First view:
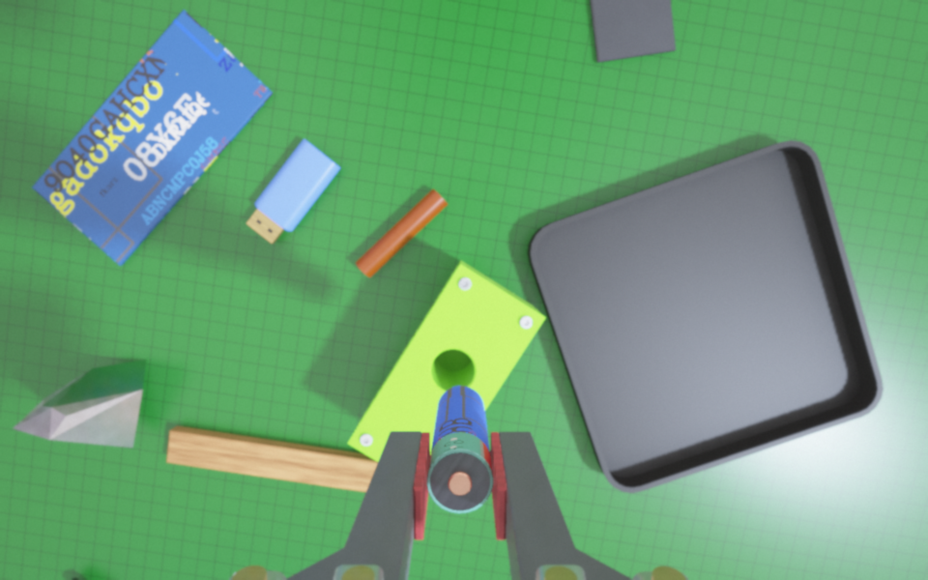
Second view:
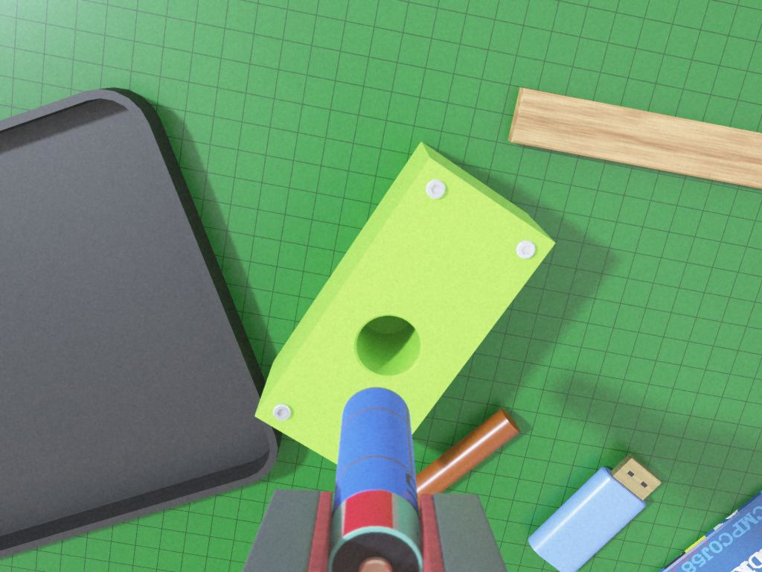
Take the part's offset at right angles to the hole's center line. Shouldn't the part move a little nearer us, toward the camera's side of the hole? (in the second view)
No

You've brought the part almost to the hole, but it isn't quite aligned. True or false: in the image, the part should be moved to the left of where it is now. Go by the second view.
False
